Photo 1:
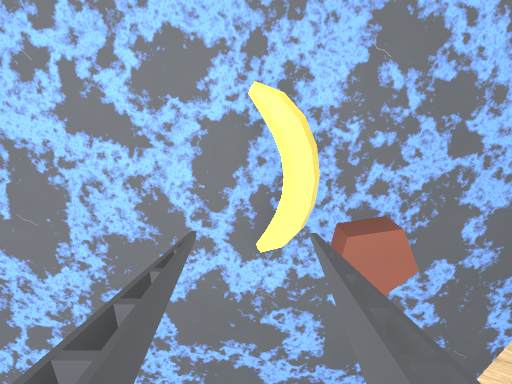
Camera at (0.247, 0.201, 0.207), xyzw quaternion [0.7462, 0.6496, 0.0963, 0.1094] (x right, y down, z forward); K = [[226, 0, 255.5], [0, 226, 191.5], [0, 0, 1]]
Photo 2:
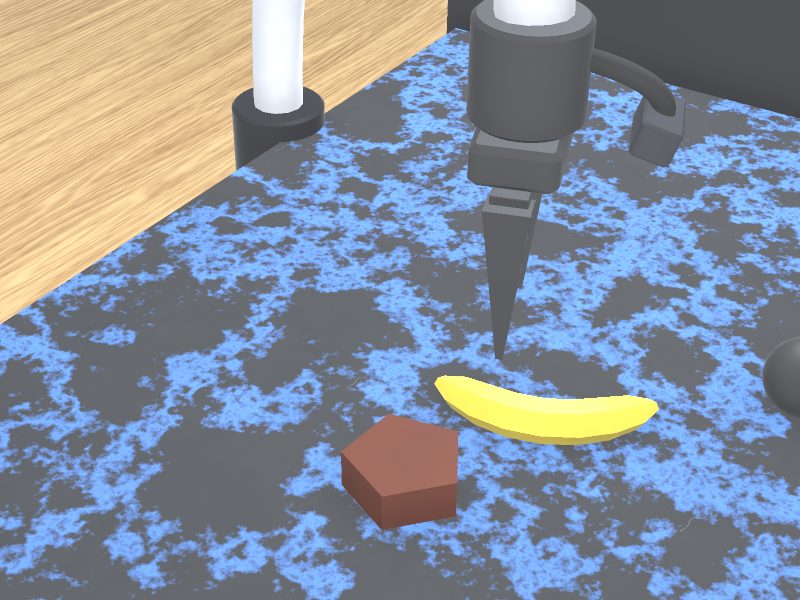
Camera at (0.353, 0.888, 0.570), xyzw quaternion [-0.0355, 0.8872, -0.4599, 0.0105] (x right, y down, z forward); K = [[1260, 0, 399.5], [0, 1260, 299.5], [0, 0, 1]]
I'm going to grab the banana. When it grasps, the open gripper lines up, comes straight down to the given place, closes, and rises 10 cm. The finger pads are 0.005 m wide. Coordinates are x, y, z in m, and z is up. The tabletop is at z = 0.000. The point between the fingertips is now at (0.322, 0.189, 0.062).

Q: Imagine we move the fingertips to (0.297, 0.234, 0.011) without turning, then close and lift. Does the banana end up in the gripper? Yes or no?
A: Yes
